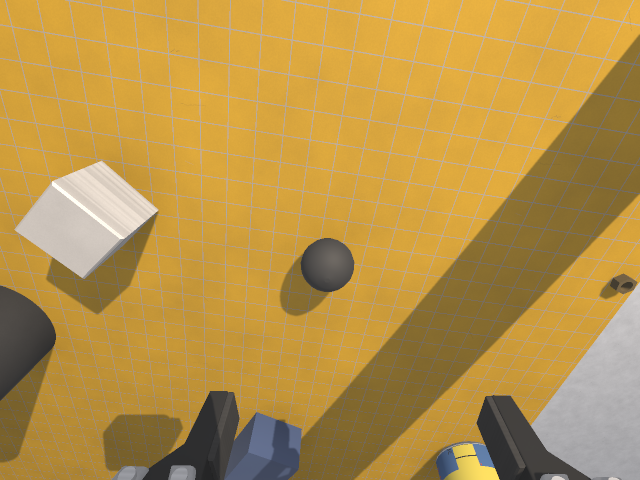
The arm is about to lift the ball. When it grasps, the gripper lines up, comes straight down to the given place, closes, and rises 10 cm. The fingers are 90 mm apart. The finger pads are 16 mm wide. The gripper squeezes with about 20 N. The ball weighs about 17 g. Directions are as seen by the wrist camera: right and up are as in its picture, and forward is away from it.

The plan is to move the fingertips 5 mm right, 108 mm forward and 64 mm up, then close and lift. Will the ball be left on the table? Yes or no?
Yes

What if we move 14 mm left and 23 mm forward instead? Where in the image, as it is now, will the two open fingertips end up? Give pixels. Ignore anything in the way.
(219, 378) and (422, 381)

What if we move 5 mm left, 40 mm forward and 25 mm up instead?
(248, 313) and (431, 314)

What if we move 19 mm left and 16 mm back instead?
(165, 429) and (443, 435)

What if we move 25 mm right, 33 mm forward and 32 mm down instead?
(307, 436) and (498, 440)

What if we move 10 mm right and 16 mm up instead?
(265, 362) and (508, 365)

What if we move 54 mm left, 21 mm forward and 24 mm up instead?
(127, 326) and (332, 328)

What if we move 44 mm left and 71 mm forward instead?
(193, 344) and (345, 346)
